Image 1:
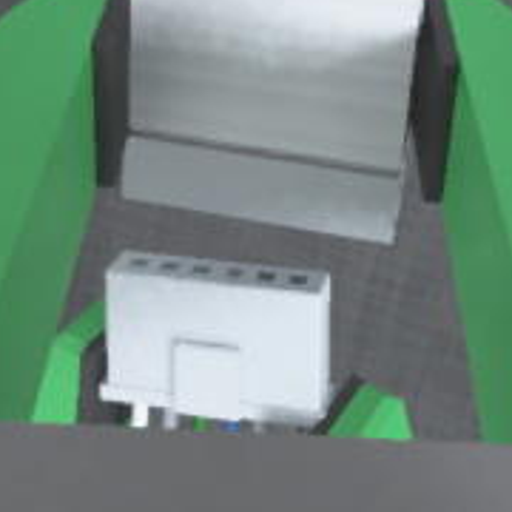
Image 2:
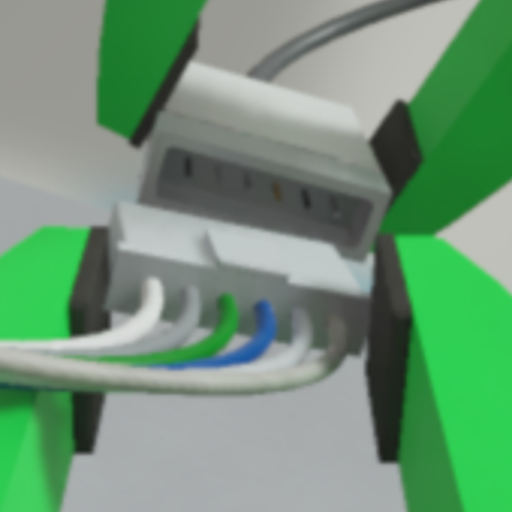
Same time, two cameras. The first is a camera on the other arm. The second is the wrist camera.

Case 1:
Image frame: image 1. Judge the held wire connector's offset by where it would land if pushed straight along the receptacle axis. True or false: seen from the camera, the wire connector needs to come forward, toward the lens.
True
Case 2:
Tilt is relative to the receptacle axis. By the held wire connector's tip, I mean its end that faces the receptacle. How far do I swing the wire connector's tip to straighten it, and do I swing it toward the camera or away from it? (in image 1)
6°, toward the camera
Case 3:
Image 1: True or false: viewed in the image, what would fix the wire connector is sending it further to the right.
True
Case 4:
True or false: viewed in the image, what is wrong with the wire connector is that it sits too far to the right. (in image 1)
False
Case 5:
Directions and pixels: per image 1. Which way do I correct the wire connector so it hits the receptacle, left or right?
right
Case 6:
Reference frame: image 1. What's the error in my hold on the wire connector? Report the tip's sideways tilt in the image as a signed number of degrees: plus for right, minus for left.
-4°
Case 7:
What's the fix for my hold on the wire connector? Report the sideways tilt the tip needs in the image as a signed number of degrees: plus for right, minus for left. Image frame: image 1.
4°
